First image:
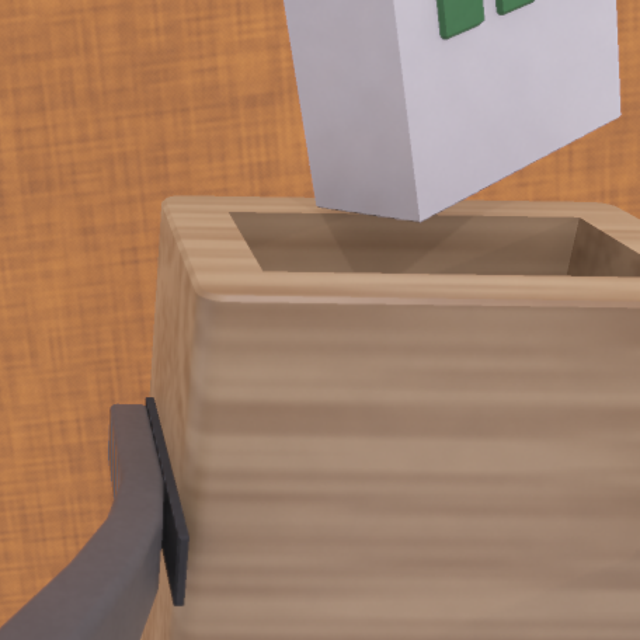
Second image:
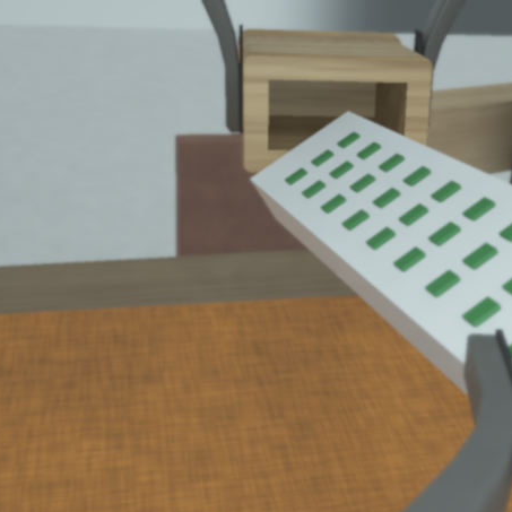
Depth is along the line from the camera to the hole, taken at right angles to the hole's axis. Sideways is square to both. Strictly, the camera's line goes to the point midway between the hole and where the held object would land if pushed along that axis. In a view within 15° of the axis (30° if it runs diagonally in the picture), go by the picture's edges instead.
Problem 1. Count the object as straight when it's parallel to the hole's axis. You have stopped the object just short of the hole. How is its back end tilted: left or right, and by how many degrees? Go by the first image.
Left, 14°
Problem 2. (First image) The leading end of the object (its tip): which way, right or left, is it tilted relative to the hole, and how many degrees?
Right, 14°
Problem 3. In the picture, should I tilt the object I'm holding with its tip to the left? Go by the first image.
Yes
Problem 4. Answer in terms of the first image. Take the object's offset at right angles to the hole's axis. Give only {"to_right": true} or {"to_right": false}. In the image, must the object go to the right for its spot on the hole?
{"to_right": false}
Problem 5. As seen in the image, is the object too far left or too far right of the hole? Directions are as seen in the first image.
Too far right
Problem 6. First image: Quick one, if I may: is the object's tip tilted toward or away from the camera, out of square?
Away
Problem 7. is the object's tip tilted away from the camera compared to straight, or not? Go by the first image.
yes
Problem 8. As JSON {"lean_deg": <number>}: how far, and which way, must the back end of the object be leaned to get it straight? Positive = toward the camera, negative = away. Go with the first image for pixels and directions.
{"lean_deg": -6}
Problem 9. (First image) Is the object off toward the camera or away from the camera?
away from the camera
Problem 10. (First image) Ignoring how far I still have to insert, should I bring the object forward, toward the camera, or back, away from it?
I should bring it forward.
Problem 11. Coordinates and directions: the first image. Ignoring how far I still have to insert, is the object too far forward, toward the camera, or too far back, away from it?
It's too far back.
